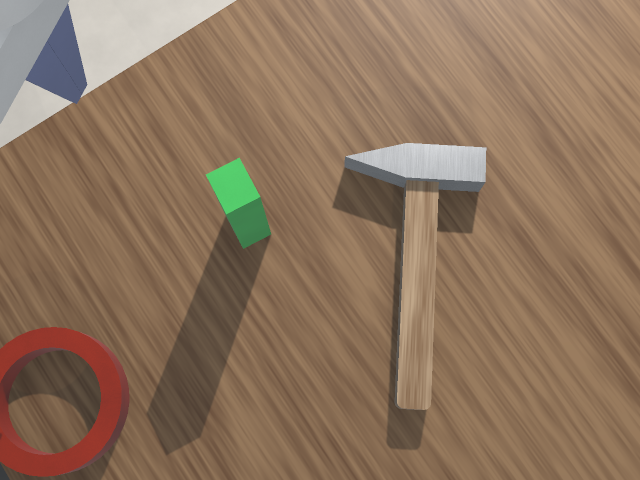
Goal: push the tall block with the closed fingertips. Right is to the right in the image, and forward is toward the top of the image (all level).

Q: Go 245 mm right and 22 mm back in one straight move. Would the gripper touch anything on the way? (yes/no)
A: no
